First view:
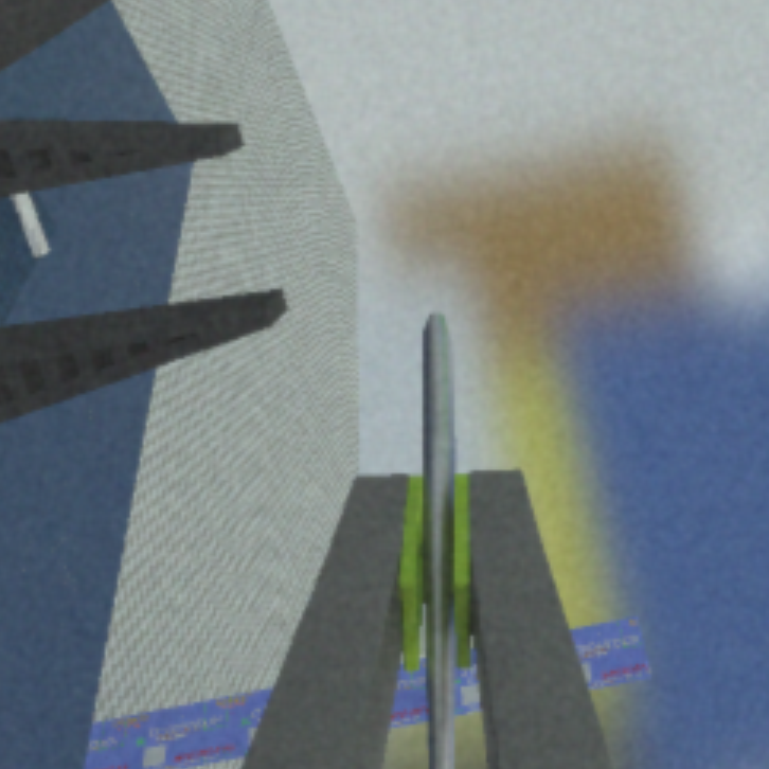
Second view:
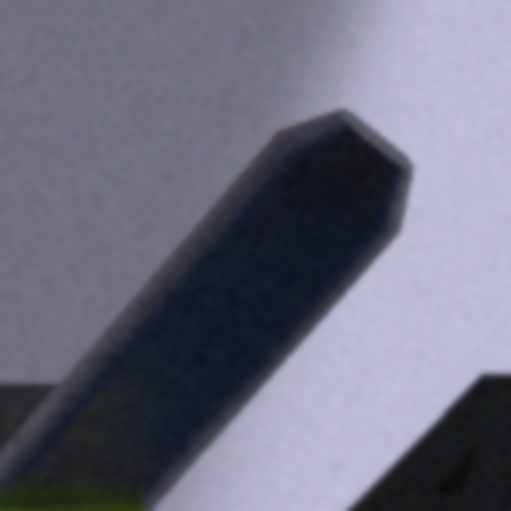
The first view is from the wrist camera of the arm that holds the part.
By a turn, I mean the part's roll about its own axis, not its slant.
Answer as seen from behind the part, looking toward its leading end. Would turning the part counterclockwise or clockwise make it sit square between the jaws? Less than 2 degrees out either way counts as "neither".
clockwise
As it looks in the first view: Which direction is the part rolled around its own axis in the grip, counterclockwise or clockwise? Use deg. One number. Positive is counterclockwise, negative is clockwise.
8
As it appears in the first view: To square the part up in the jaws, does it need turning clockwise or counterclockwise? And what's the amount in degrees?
clockwise, 8 degrees
